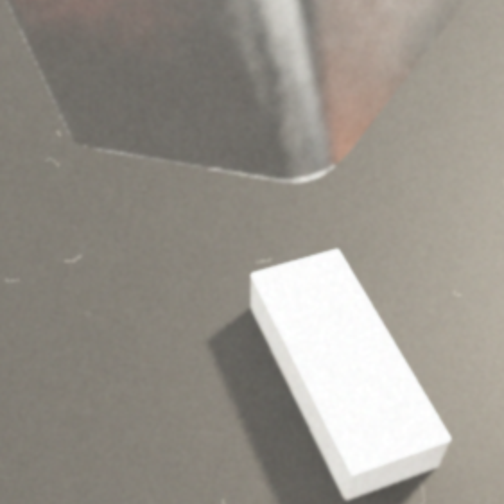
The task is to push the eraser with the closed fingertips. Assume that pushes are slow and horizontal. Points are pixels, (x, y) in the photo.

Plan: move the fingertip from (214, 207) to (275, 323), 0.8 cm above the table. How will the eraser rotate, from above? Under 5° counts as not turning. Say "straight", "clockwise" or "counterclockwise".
counterclockwise
